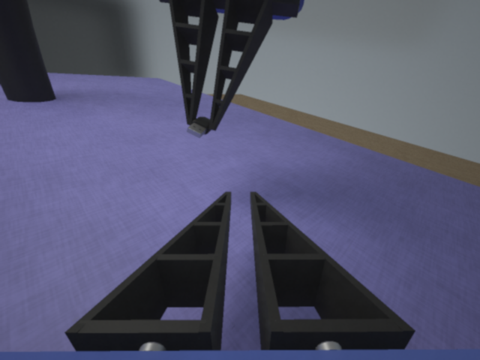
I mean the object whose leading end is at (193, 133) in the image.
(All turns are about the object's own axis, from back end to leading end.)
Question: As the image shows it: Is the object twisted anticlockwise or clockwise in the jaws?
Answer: clockwise
